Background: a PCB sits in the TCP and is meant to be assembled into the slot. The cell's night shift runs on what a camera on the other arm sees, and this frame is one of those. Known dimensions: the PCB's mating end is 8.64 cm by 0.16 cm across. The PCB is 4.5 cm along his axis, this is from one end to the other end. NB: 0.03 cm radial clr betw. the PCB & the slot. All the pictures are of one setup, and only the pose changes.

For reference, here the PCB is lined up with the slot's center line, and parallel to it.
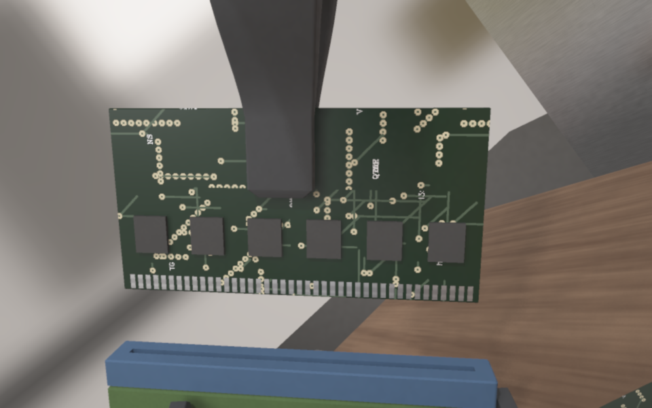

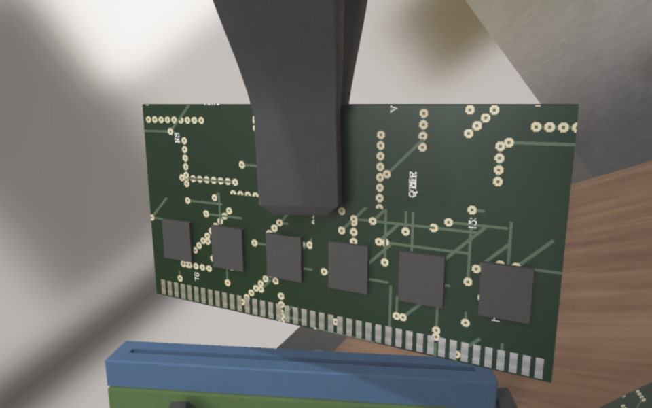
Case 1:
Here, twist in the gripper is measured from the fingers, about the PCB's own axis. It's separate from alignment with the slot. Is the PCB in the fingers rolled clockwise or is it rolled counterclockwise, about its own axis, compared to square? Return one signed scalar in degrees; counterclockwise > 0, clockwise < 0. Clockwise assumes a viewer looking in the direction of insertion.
-15.9

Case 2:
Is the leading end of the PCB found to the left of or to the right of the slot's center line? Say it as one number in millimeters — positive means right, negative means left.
+5

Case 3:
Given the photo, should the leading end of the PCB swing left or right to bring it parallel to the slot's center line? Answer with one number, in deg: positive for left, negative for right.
0.0

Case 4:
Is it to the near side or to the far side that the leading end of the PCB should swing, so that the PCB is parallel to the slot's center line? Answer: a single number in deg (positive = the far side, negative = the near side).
0.0

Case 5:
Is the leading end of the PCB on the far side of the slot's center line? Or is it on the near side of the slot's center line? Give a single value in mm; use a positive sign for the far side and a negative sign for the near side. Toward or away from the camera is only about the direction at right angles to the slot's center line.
-21

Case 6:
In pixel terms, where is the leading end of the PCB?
(318, 328)

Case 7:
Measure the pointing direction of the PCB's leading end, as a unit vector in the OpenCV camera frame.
[0.00, 0.98, 0.21]

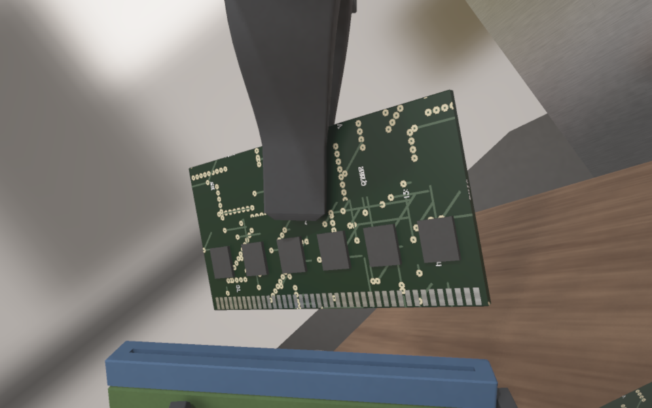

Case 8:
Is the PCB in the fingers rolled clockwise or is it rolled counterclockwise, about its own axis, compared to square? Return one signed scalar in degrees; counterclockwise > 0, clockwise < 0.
-29.5

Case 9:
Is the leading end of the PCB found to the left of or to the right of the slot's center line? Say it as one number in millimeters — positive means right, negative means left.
+7

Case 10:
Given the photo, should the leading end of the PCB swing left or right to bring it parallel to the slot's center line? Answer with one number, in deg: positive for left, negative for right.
+9.7

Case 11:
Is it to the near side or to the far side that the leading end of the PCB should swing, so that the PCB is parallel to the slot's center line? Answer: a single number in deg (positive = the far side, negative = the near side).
+11.9

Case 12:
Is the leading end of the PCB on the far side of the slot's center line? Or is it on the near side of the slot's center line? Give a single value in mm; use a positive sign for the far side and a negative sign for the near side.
+5

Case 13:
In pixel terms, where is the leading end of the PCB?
(324, 308)

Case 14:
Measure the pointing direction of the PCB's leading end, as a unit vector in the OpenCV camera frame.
[0.18, 0.98, 0.00]
